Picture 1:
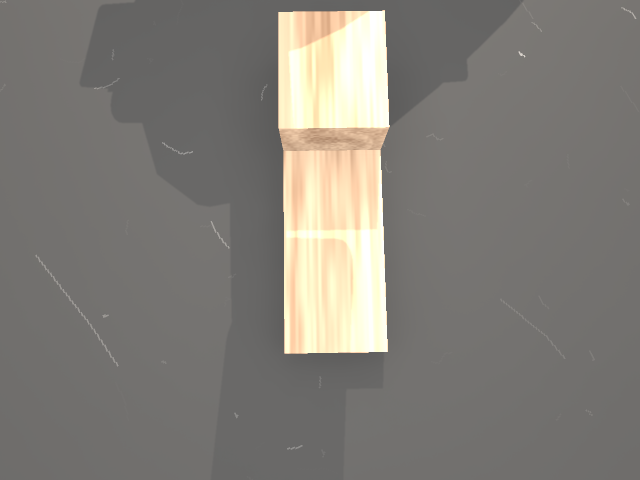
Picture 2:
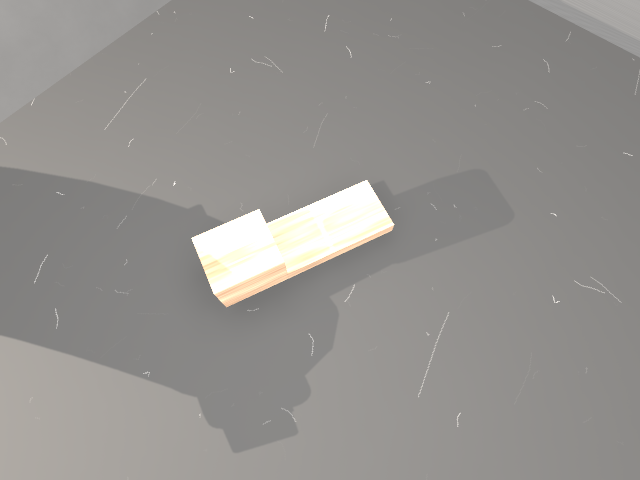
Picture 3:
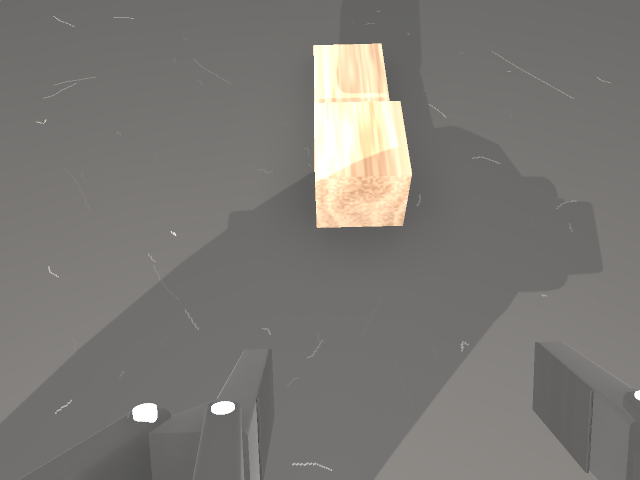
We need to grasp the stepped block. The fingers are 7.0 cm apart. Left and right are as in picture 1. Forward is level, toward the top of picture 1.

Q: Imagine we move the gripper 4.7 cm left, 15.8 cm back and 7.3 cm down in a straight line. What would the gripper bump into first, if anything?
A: The stepped block
